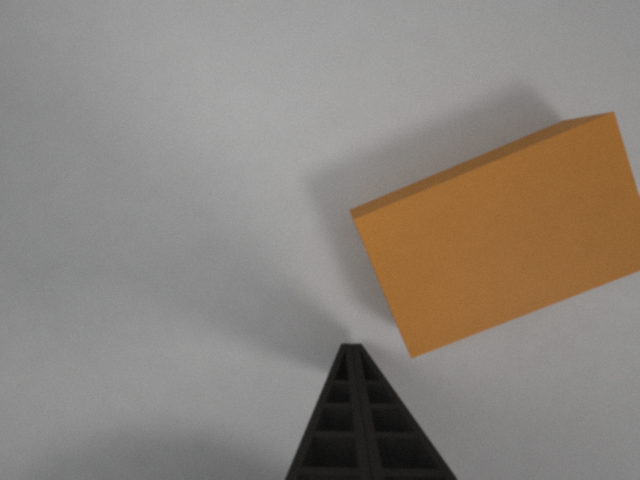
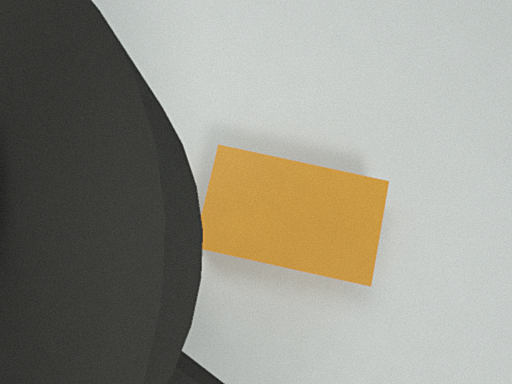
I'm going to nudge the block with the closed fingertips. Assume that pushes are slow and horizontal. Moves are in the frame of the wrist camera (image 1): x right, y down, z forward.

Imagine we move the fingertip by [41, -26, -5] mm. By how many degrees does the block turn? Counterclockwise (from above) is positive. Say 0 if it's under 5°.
19
